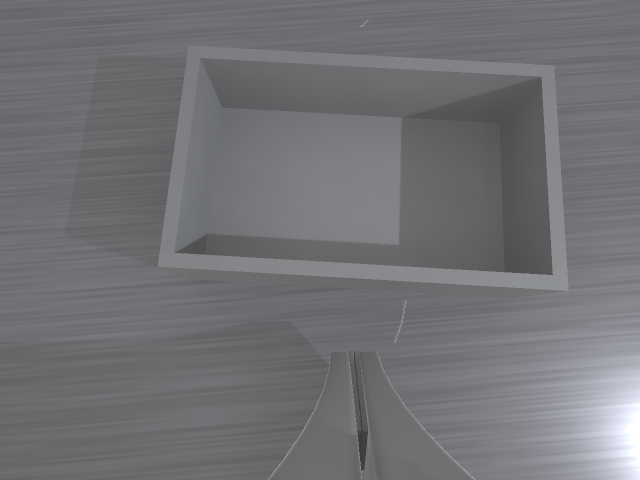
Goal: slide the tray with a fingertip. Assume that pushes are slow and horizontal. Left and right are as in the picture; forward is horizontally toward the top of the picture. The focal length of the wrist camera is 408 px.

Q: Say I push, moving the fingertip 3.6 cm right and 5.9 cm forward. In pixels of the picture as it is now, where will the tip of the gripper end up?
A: (458, 181)

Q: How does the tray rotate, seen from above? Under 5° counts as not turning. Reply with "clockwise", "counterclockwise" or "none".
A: counterclockwise
